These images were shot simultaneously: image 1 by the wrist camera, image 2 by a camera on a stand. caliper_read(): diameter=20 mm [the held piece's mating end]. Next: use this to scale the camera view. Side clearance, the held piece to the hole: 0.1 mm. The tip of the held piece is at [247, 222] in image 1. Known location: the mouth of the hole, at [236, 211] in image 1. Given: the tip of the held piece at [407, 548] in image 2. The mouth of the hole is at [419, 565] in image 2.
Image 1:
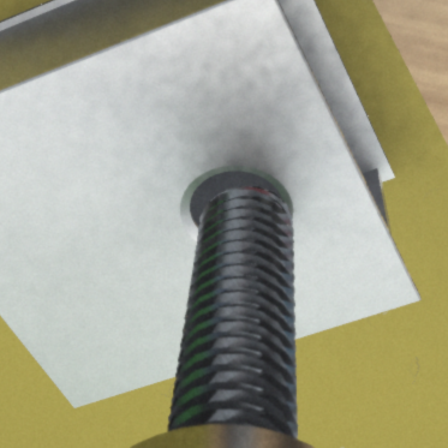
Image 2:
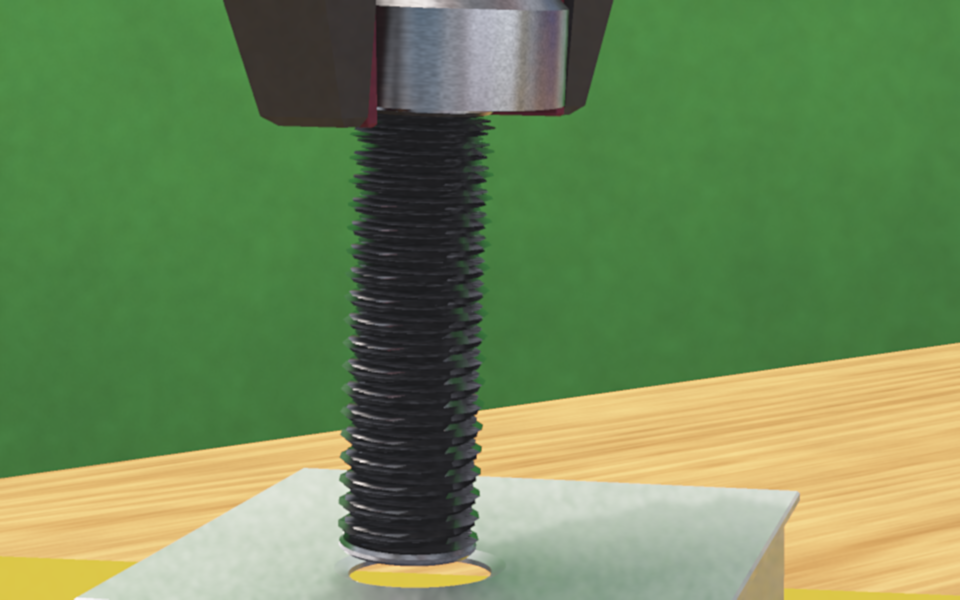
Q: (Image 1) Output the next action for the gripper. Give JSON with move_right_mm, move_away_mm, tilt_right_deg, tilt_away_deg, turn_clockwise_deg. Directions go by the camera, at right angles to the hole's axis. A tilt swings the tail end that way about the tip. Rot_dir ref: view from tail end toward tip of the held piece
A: {"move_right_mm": -2.3, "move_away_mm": -0.1, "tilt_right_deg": 0, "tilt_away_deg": 4, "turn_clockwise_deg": 0}
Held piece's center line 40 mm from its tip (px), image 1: [235, 383]
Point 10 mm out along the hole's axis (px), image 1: [233, 245]
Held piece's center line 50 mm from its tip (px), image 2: [420, 192]
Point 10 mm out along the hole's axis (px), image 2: [419, 496]
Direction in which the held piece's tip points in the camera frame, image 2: [-0.04, 0.99, 0.16]
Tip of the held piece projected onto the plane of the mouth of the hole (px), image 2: [407, 568]
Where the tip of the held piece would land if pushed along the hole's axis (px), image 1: [247, 212]
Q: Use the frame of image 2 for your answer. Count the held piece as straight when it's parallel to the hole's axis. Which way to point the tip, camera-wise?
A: Toward the camera.
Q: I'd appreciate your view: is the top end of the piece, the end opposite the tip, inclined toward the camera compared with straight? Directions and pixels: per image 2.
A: Yes
